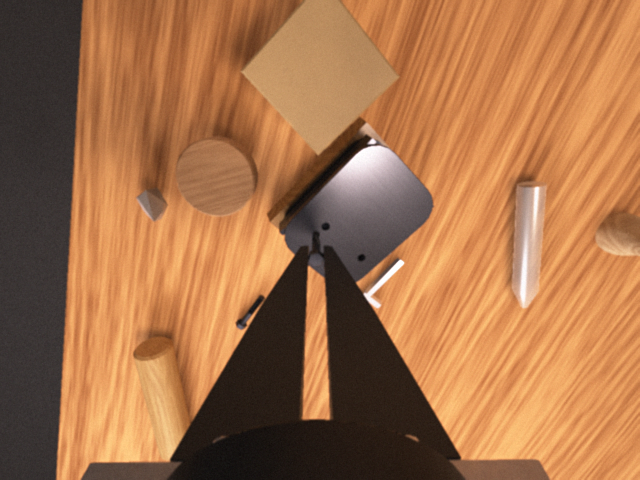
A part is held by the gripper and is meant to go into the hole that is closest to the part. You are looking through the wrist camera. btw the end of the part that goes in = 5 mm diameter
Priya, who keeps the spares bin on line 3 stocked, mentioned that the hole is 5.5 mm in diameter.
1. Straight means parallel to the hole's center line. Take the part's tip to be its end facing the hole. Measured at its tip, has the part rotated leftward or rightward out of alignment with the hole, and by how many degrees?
Rightward, 6°

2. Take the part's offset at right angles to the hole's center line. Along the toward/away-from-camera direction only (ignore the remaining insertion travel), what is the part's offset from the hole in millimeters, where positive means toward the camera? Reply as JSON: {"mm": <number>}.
{"mm": -1.9}

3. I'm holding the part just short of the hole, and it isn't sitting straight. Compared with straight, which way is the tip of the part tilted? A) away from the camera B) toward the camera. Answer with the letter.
A

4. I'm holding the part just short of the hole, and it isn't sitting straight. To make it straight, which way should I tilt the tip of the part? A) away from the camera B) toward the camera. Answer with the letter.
B

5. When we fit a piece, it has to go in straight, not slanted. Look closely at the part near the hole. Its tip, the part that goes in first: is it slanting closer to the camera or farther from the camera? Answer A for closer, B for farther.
B

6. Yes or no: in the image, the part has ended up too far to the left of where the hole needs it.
Yes
